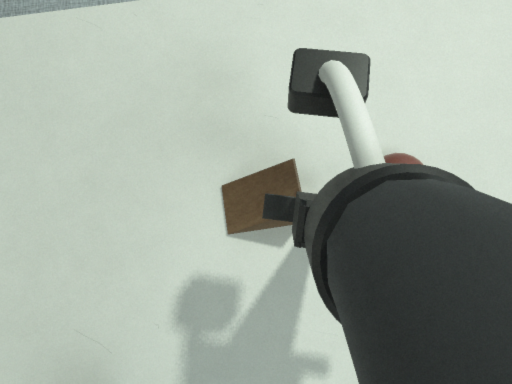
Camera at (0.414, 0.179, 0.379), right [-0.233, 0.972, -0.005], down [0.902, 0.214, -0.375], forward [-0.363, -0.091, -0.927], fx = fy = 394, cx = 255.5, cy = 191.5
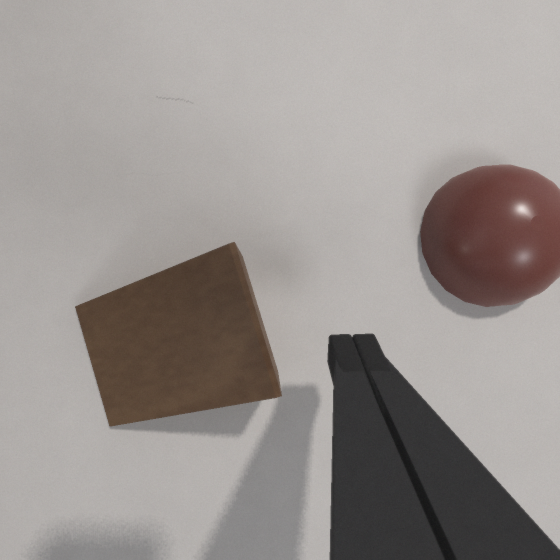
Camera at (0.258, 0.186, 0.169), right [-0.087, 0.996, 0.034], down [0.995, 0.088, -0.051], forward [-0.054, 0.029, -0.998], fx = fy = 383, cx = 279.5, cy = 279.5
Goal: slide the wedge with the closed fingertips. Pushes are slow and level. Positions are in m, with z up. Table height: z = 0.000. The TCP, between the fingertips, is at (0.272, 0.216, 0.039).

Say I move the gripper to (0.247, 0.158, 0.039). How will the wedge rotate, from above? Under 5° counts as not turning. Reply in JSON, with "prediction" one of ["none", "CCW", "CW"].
{"prediction": "CCW"}

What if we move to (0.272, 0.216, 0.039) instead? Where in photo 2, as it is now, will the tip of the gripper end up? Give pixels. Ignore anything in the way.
(351, 348)

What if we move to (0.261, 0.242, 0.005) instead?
(395, 317)

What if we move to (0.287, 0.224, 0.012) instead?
(354, 378)
